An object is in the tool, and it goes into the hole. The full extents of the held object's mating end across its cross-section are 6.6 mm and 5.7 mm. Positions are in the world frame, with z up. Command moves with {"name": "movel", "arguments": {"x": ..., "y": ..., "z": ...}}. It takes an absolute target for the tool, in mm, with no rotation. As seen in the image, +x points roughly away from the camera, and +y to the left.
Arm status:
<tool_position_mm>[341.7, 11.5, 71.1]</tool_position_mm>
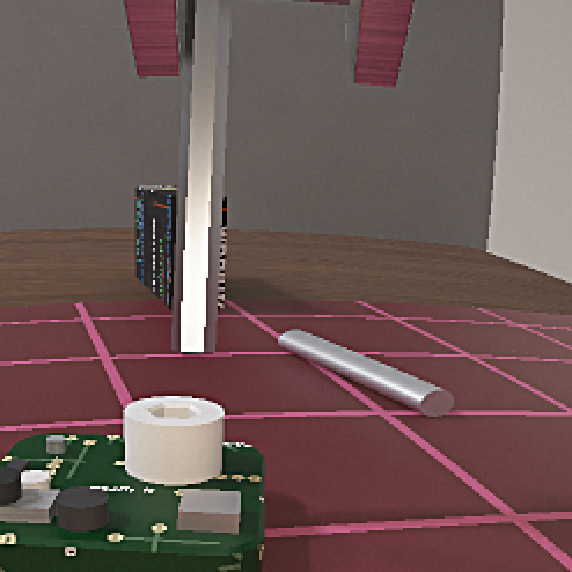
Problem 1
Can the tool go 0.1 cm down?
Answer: {"name": "movel", "arguments": {"x": 341.7, "y": 11.5, "z": 70.1}}
